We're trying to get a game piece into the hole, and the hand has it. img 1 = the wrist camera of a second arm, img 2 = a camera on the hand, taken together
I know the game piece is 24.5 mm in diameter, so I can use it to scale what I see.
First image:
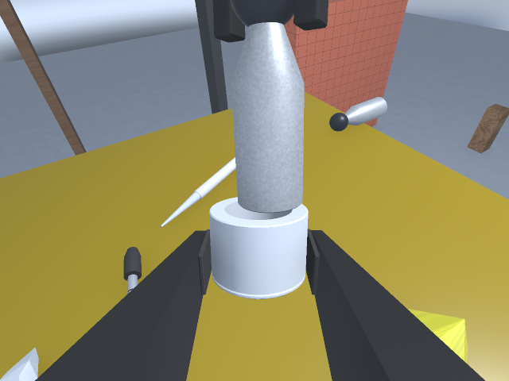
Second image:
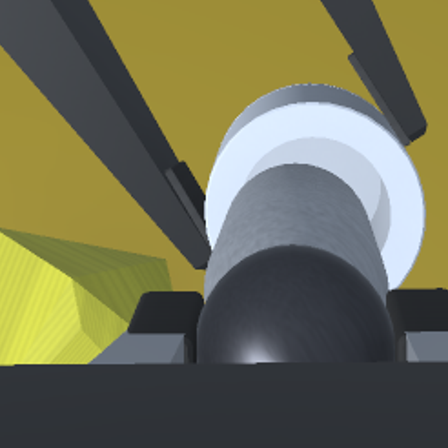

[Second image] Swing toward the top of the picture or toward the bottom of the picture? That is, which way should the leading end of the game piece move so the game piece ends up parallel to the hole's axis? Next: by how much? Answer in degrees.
up, 4°
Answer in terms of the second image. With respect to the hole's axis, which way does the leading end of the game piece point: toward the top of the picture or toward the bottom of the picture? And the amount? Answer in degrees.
down, 4°
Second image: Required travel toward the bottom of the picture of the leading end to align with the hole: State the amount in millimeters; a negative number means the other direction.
-3.6
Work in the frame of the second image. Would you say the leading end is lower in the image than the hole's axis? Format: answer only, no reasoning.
yes
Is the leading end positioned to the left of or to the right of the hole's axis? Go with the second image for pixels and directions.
left
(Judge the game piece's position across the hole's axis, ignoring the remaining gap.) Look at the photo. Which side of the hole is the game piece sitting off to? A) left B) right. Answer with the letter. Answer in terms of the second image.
A
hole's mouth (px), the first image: (258, 208)
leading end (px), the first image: (270, 201)
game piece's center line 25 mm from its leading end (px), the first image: (268, 134)
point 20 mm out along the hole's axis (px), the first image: (258, 155)
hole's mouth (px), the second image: (314, 213)
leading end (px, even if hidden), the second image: (297, 237)
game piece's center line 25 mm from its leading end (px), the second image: (296, 268)
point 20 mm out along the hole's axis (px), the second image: (316, 243)
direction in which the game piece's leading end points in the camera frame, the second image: [0.09, 0.10, 0.99]
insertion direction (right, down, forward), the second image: [0.08, 0.03, 1.00]
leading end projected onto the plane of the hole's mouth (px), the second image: (297, 234)
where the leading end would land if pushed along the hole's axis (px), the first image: (270, 207)
